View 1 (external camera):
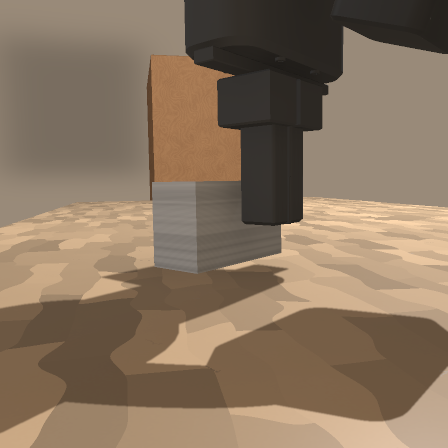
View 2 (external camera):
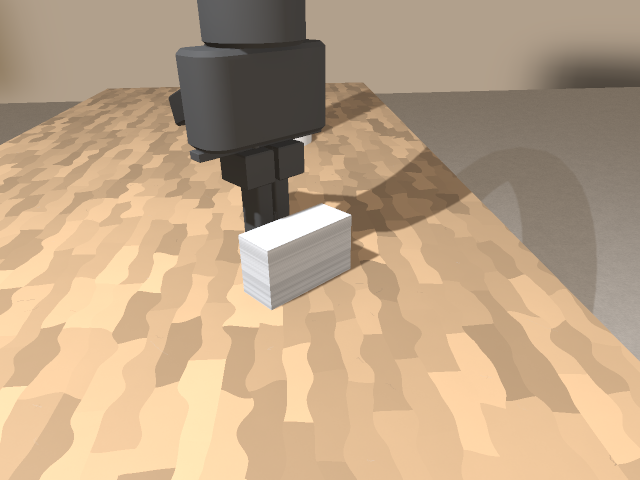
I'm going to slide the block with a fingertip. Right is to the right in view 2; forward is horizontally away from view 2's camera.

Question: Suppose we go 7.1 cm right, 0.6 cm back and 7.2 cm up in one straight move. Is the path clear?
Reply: No
